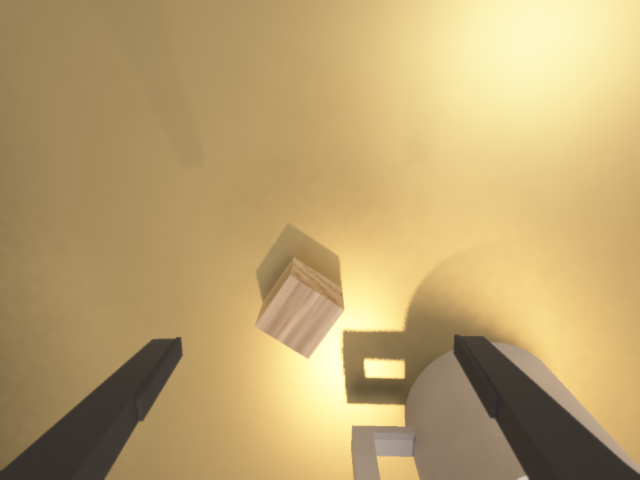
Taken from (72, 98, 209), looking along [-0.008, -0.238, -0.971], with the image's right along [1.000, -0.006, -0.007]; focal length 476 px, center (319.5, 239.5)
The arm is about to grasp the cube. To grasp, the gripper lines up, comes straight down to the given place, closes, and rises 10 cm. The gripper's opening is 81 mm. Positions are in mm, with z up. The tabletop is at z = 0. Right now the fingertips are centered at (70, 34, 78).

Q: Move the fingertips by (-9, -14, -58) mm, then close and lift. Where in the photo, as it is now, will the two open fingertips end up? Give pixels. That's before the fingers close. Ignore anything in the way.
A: (203, 315) and (394, 313)

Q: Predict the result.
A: It's held firmly, and lifts cleanly.

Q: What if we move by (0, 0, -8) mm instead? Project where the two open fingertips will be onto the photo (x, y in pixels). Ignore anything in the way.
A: (189, 335) and (447, 332)

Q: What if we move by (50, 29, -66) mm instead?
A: (341, 210) and (535, 208)

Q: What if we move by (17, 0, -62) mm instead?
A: (263, 280) and (454, 278)

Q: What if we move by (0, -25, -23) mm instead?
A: (206, 381) and (431, 379)

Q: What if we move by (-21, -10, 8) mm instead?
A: (103, 390) and (383, 388)

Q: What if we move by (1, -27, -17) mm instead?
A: (206, 394) and (439, 392)

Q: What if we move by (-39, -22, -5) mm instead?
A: (70, 402) and (322, 400)
